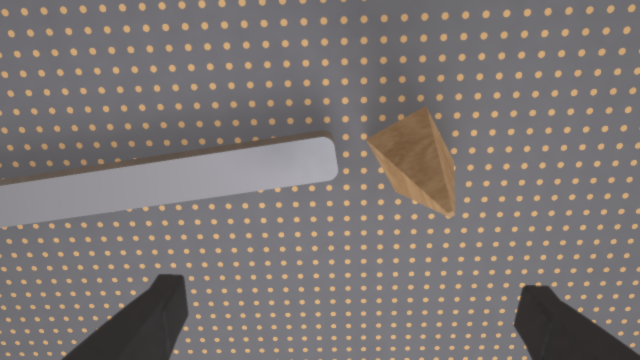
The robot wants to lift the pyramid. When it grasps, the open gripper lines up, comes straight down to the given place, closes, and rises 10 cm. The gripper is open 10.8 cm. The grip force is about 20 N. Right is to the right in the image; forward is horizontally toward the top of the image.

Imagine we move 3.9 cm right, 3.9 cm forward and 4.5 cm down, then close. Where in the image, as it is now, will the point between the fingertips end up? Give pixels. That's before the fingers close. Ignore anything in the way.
(446, 148)

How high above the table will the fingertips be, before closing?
6.1 cm

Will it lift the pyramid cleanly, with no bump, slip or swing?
No.

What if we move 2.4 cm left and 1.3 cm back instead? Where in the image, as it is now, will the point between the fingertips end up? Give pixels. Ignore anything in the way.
(280, 332)

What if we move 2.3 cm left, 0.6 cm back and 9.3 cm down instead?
(300, 201)
